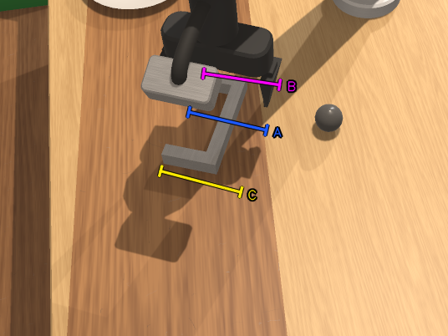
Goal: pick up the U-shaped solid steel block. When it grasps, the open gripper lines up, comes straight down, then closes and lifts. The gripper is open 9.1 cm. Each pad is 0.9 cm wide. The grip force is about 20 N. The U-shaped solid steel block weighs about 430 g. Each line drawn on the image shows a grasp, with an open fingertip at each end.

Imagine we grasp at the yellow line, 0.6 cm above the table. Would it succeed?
No
